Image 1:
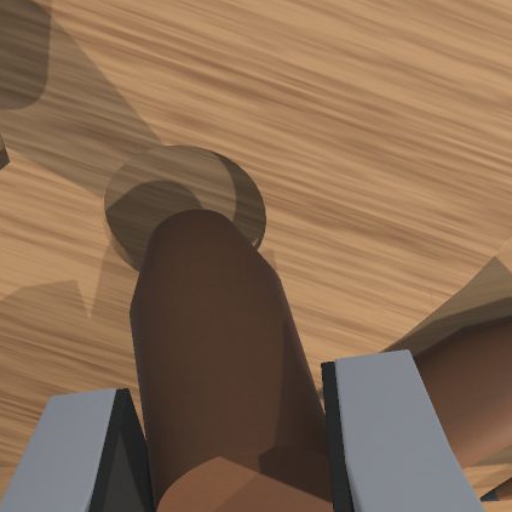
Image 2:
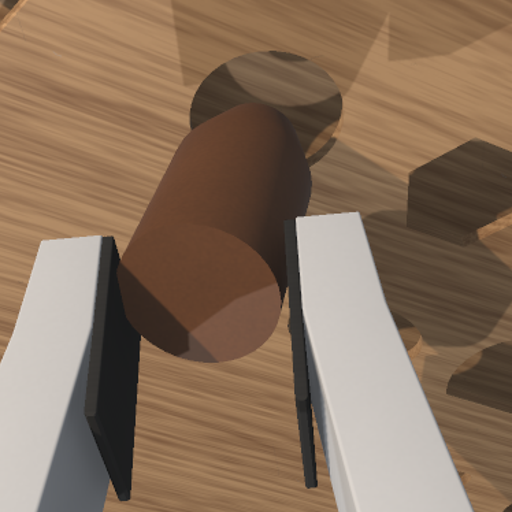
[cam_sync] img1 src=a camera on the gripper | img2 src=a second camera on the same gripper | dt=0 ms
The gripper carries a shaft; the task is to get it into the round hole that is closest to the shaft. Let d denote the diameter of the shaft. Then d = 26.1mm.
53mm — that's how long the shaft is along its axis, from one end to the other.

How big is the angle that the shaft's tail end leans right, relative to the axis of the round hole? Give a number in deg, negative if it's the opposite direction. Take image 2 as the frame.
-11

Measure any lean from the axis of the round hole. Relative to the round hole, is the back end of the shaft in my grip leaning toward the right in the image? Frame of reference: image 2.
No
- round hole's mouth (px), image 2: [266, 118]
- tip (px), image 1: [193, 244]
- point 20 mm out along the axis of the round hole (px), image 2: [271, 181]
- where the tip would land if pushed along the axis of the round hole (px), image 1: [196, 219]
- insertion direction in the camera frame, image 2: [-0.02, -0.71, 0.70]
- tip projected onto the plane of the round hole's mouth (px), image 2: [254, 117]
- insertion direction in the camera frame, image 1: [0.08, -0.52, 0.85]
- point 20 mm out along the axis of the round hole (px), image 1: [172, 282]
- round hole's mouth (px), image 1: [183, 218]
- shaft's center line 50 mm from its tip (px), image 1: [248, 488]

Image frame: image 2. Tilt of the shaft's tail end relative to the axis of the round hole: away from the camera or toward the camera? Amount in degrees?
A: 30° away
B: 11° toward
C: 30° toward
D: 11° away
B
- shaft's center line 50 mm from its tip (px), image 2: [200, 287]
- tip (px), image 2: [255, 142]
